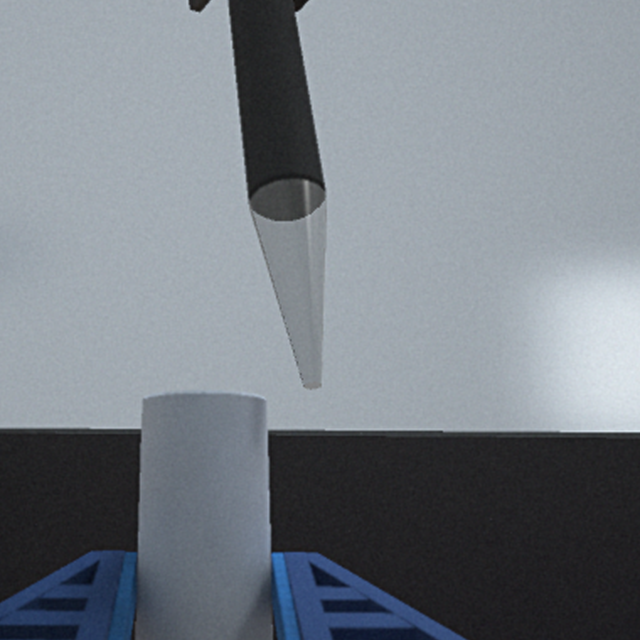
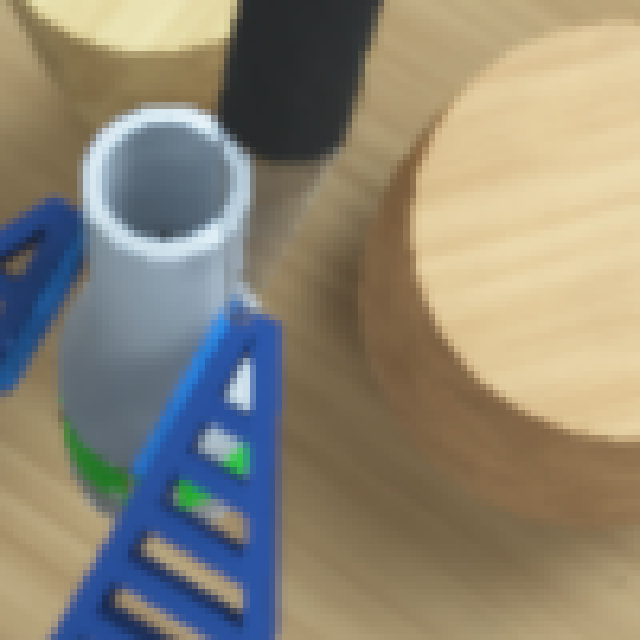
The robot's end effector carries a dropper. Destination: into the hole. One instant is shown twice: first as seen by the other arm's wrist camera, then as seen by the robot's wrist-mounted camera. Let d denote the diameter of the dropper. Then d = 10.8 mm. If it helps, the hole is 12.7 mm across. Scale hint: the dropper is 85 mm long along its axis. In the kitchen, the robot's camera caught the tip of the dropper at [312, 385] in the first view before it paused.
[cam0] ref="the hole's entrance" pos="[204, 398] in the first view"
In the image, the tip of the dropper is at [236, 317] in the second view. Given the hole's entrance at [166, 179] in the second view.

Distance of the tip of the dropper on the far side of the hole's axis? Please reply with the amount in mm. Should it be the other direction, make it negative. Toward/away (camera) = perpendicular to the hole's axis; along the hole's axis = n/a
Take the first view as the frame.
-7.8
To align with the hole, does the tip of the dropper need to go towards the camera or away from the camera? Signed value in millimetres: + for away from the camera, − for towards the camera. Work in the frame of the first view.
7.8
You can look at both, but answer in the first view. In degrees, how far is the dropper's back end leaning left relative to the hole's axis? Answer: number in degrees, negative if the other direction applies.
4
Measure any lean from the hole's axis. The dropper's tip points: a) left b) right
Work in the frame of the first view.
b
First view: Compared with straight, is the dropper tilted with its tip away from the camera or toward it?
It's tilted with its tip toward the camera.
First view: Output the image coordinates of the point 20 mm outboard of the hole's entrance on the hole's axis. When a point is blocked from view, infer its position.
[204, 247]
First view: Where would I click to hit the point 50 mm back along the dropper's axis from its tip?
[271, 81]
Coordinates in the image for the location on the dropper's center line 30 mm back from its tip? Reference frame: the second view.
[287, 93]
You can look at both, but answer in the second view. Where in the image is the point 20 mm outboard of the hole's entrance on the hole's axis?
[167, 79]
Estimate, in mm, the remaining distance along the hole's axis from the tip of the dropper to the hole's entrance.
0.4 mm
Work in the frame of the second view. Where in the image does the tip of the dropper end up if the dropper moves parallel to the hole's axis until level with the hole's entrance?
[236, 319]
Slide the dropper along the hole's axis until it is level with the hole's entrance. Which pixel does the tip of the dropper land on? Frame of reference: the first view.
[312, 389]
